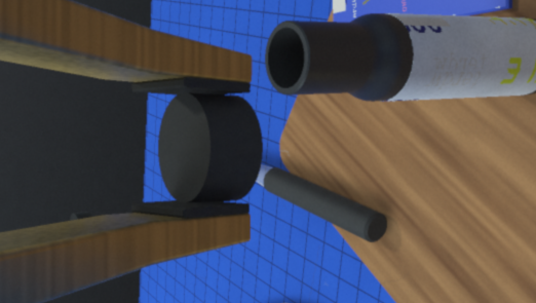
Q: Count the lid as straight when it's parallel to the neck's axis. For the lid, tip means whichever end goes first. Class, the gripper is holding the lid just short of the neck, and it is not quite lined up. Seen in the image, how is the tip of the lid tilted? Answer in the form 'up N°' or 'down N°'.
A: down 4°

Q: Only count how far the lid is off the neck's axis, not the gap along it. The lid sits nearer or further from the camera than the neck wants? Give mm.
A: Nearer, 17 mm.

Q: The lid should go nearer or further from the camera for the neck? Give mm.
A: Further, 17 mm.

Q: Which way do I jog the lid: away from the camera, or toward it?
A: away

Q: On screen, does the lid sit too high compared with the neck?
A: No

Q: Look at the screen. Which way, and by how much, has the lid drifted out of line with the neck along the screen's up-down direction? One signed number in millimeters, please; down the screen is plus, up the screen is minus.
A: +19 mm
